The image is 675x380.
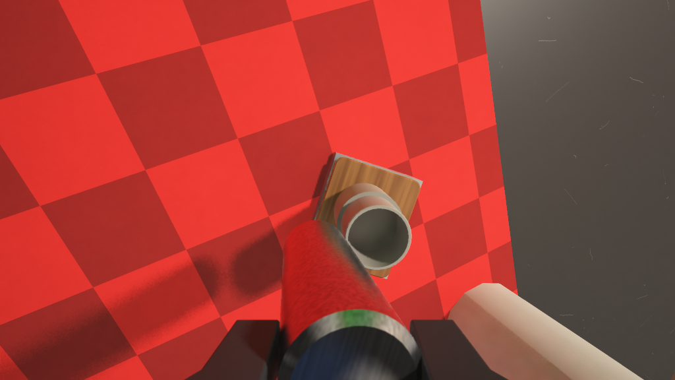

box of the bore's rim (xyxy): [348, 208, 408, 267]
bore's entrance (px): (378, 238)
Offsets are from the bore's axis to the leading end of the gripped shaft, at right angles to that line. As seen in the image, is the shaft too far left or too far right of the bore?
Too far left
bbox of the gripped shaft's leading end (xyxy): [288, 223, 341, 275]
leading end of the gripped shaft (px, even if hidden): (314, 249)
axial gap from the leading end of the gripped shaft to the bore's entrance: 2.6 mm
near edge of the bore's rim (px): (370, 209)
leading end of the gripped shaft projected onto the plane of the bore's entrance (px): (314, 247)
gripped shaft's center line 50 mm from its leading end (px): (328, 298)
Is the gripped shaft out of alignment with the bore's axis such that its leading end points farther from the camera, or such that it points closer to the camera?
farther
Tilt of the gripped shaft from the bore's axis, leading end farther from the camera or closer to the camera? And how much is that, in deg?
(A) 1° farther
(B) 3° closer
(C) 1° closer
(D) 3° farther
D
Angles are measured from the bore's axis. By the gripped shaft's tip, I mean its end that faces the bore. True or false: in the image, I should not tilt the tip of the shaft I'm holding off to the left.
True
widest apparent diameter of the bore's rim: 61 px
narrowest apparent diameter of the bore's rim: 58 px
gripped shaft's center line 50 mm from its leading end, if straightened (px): (314, 310)
